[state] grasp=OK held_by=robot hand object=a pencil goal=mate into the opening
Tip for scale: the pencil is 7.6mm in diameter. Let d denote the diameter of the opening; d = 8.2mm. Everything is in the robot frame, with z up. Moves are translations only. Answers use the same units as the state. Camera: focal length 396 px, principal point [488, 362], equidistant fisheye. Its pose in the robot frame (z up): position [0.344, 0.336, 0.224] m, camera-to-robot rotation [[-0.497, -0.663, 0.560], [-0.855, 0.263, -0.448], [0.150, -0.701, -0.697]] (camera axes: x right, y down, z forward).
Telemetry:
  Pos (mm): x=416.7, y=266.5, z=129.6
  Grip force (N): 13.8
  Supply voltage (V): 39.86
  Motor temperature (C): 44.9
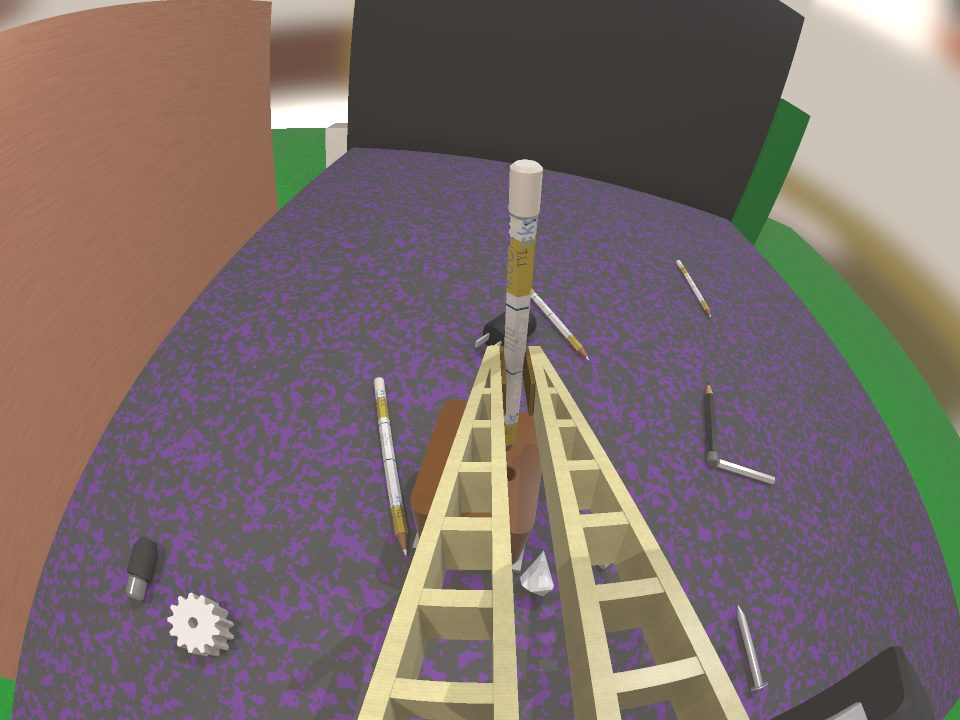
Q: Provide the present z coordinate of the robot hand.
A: 129.6 mm
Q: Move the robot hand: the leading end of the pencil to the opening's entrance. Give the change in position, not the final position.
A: x=-3.8, y=-1.2, z=-14.9
